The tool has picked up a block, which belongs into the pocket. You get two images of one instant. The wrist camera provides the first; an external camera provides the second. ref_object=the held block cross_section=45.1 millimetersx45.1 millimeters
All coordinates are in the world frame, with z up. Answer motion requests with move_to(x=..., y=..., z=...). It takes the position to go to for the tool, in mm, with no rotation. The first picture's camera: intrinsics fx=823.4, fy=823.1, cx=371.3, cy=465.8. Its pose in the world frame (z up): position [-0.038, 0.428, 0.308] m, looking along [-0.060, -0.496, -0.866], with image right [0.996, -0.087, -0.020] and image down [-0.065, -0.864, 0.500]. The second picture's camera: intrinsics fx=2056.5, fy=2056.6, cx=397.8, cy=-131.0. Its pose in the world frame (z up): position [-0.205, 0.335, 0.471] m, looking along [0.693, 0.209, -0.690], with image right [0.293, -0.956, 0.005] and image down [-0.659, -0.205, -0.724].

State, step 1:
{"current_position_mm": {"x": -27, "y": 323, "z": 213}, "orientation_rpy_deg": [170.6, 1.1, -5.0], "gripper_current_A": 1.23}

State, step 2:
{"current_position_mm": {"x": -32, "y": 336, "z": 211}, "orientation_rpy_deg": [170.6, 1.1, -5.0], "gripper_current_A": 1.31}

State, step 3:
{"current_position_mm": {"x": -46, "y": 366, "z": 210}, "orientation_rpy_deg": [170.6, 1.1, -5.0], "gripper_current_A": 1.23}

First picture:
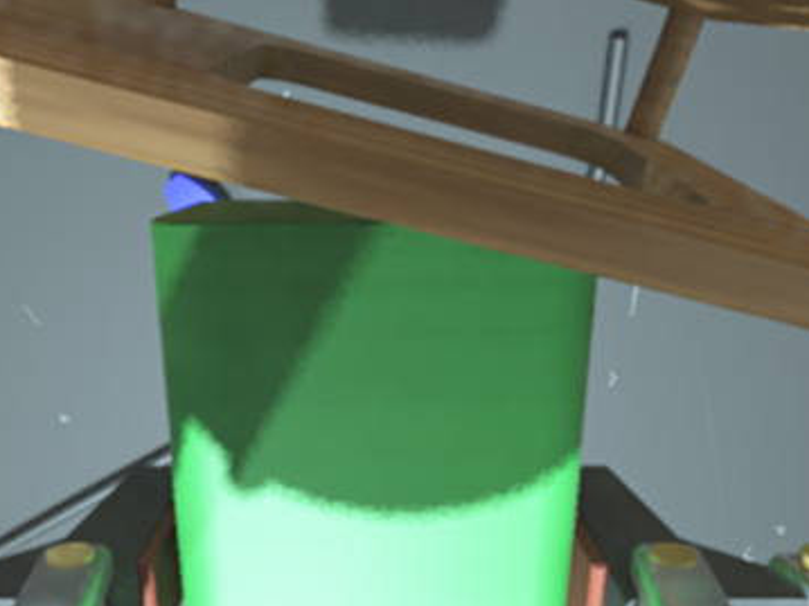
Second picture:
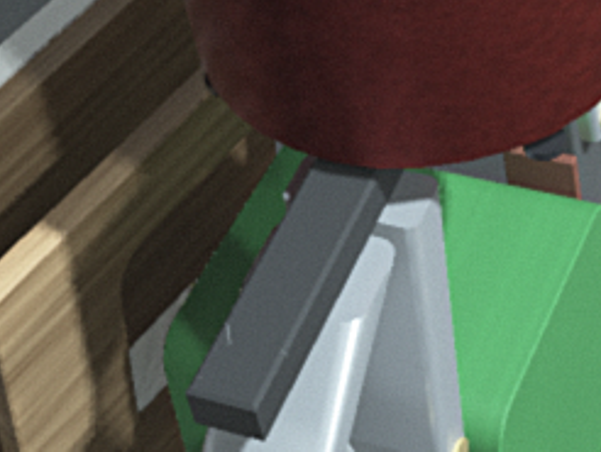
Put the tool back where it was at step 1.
move_to(x=-27, y=323, z=213)
